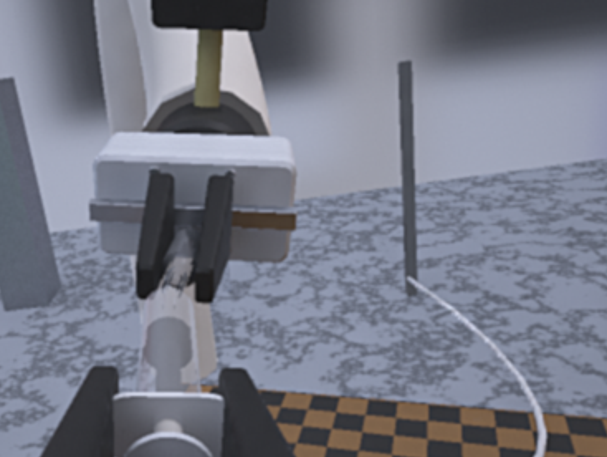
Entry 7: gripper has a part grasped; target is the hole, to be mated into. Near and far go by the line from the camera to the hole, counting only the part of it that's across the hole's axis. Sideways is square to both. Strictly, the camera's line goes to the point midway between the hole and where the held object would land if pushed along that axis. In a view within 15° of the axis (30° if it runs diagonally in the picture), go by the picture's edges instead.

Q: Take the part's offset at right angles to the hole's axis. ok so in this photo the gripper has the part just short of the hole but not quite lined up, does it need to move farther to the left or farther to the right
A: farther to the right
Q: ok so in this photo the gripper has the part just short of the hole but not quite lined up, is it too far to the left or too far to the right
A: too far to the left
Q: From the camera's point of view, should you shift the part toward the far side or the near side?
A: The far side
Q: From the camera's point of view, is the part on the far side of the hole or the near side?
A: The near side
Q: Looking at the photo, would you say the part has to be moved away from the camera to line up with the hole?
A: Yes
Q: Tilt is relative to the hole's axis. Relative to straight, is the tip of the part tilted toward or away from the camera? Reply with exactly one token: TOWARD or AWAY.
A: TOWARD
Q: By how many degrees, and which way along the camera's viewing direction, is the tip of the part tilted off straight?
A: 2.4° toward the camera
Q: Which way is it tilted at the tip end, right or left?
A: left
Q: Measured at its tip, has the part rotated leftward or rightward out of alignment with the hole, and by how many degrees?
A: Leftward, 8.4°
